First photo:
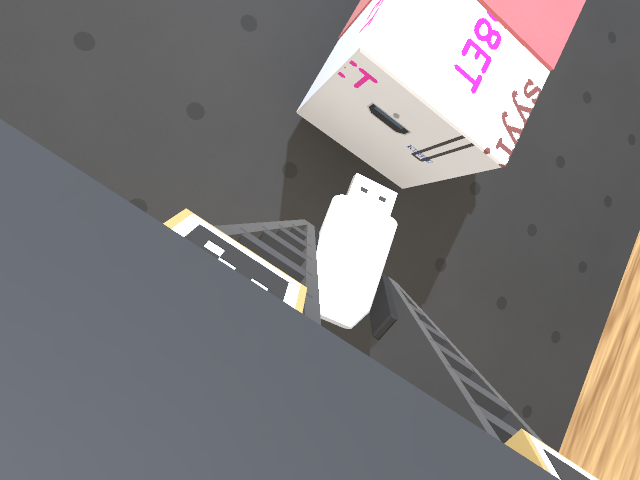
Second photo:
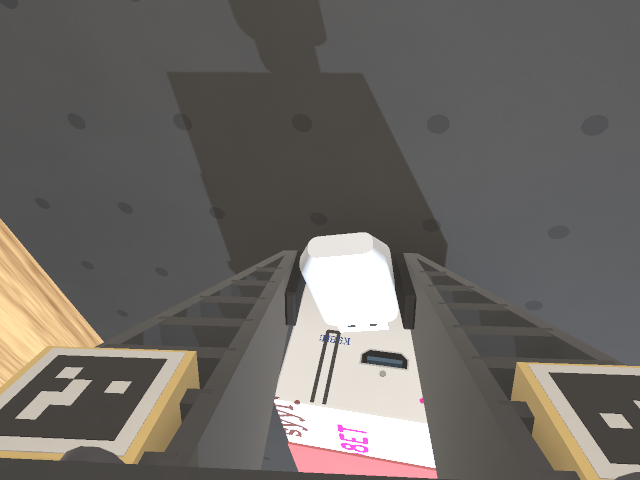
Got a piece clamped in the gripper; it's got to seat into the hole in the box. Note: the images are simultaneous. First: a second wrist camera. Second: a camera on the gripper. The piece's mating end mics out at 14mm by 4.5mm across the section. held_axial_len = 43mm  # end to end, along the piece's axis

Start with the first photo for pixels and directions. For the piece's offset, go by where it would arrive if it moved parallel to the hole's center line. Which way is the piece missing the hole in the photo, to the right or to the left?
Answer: It's missing it to the right.

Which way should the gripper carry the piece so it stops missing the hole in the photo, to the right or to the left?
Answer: It should carry it to the left.

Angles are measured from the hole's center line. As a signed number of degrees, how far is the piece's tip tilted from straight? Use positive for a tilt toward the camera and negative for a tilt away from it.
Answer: -9.2°

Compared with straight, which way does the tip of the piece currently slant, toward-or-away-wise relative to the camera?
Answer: Away from the camera

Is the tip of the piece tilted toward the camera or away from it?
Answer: away

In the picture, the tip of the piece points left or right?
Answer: left

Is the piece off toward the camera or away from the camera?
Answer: away from the camera

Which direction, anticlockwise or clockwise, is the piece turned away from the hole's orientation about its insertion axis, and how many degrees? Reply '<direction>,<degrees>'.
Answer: anticlockwise,9.2

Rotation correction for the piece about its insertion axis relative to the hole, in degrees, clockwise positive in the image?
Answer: +9.2

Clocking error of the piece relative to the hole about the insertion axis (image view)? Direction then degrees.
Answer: CCW 9.2 deg
